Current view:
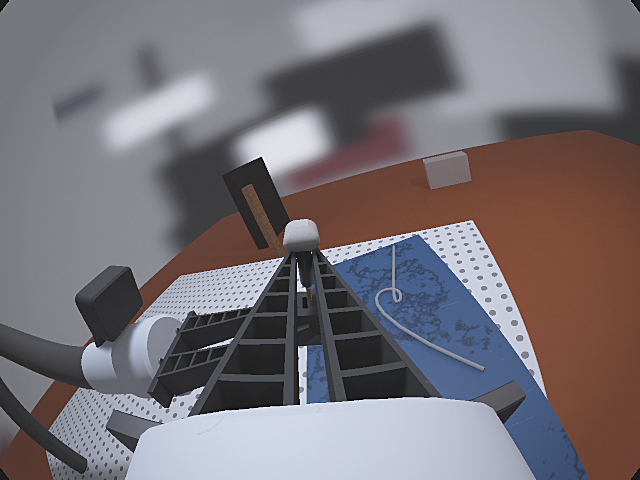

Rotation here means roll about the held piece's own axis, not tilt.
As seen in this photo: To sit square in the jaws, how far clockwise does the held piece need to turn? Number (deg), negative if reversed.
0
